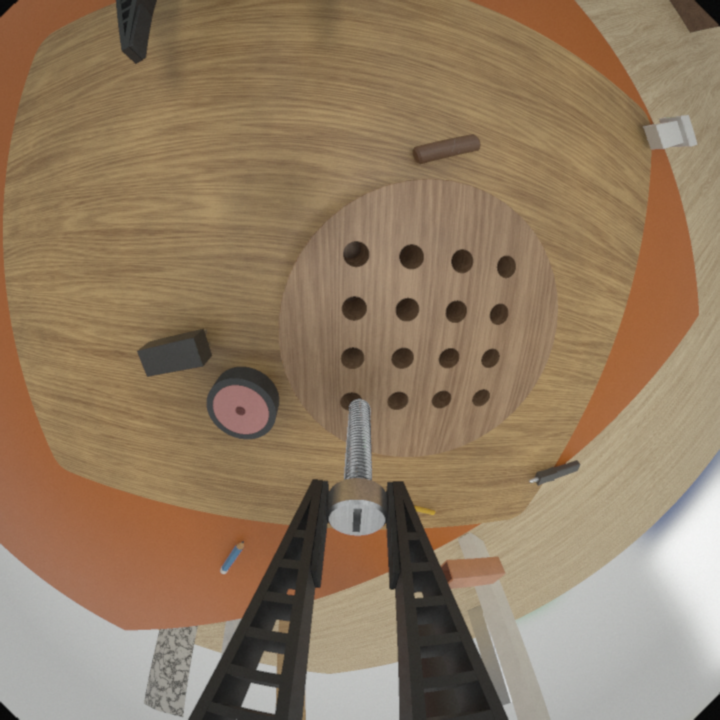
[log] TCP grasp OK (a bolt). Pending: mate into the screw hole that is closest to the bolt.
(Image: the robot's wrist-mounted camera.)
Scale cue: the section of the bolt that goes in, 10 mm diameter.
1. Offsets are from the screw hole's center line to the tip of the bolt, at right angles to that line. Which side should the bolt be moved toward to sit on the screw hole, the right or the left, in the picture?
left

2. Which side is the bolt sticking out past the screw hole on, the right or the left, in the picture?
right

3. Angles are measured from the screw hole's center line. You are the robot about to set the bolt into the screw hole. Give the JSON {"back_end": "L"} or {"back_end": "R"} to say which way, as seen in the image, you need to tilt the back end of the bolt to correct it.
{"back_end": "R"}
